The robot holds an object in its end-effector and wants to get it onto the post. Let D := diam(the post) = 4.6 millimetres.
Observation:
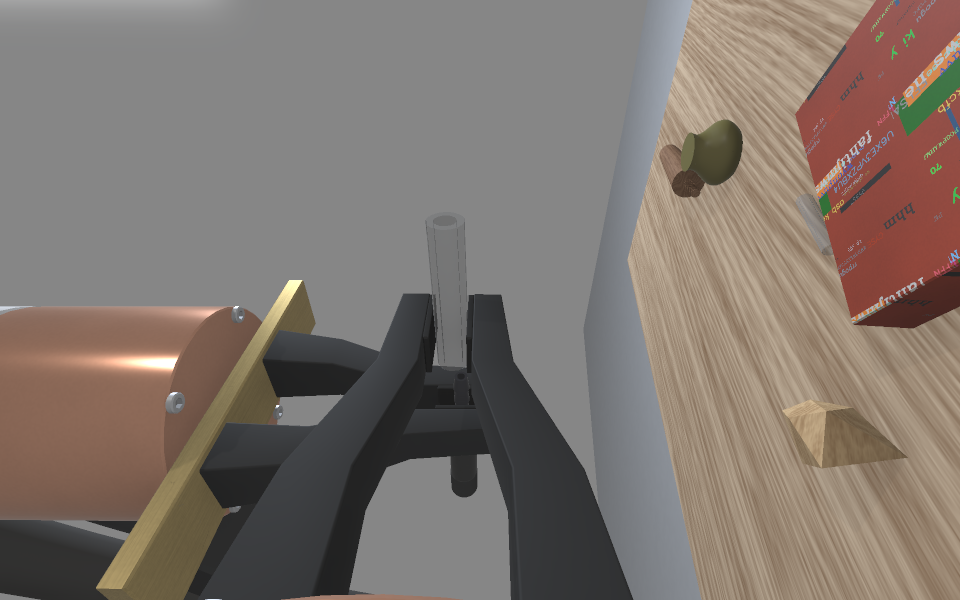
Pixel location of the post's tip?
(461, 376)
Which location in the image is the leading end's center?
(453, 360)
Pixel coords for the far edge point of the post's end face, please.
(460, 371)
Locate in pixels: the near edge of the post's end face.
(461, 381)
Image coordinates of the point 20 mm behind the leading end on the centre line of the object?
(449, 299)
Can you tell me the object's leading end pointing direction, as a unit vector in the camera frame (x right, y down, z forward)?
[0.01, 0.81, 0.59]
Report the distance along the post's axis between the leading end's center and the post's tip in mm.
7.6 mm
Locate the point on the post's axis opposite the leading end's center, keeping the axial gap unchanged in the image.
(460, 356)
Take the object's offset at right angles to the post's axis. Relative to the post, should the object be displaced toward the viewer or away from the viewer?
Away from the viewer
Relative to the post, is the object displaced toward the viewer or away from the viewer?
Toward the viewer
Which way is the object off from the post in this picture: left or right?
left
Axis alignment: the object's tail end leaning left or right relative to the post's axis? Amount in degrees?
1° left
